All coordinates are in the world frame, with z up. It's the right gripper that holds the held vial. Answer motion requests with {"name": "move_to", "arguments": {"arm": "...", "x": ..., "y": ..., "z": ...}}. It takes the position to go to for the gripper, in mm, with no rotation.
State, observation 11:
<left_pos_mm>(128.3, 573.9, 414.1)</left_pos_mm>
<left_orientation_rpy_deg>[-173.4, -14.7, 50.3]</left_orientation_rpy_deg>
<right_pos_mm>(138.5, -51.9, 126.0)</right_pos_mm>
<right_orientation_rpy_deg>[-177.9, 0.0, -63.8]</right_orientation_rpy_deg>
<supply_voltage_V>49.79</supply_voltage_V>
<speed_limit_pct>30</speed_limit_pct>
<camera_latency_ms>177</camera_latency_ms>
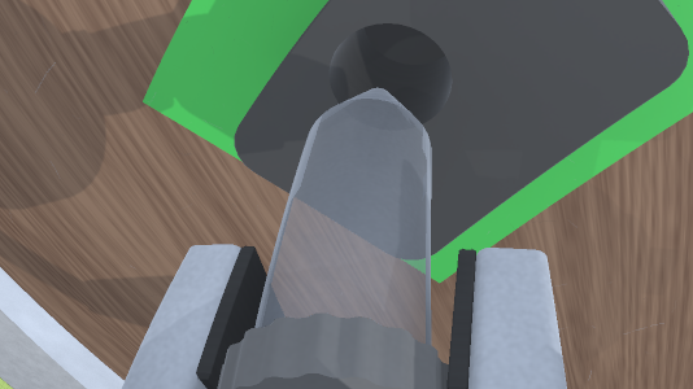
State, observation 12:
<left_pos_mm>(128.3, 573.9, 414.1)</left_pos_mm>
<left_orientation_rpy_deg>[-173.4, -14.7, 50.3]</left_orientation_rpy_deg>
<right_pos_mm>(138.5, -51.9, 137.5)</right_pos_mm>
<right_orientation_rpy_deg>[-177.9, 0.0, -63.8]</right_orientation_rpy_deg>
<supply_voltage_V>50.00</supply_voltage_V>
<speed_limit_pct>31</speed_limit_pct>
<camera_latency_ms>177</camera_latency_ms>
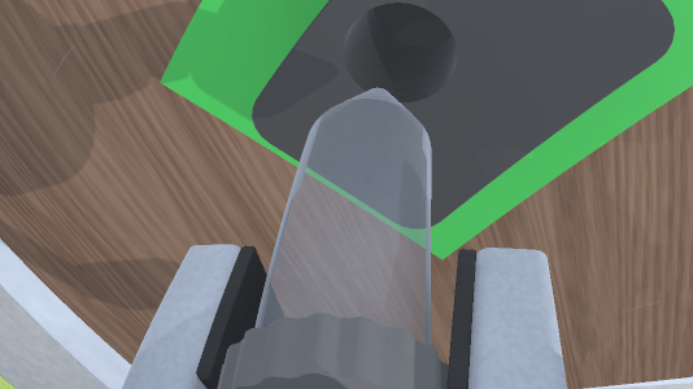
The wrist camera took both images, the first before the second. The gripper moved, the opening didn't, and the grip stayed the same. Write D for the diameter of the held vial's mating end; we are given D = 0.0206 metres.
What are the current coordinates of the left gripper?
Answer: (128.3, 573.9, 414.1)
